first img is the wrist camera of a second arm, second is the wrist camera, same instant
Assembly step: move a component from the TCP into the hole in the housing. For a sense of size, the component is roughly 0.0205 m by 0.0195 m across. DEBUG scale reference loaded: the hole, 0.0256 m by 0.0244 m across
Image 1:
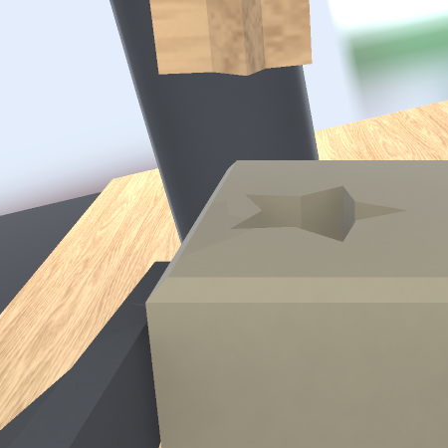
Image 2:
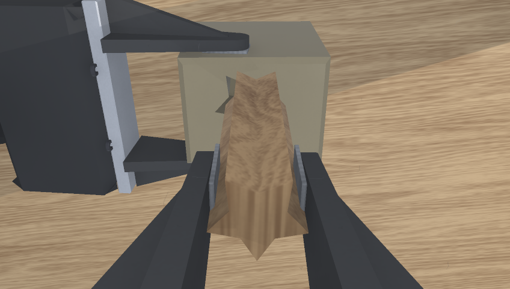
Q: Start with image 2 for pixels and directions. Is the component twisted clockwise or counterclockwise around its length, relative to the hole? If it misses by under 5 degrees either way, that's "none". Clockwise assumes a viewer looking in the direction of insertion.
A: none
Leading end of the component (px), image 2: [255, 96]
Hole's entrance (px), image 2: [247, 102]
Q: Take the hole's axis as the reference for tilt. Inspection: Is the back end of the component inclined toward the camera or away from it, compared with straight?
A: The back end is inclined 2° toward the camera.
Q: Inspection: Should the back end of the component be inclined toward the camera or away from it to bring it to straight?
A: The back end should be inclined 2° away from the camera.
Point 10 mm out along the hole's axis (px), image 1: [312, 141]
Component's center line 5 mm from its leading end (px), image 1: [230, 28]
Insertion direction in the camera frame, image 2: [-0.02, -0.49, 0.87]
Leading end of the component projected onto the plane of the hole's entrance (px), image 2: [254, 75]
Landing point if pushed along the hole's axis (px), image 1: [241, 204]
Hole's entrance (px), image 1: [313, 210]
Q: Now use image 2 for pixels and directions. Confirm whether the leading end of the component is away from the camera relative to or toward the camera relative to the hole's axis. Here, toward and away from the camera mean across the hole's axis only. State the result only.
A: Toward
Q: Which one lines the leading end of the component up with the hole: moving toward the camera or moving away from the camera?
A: Away
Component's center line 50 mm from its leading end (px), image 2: [257, 173]
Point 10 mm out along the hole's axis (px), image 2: [247, 112]
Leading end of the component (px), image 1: [233, 66]
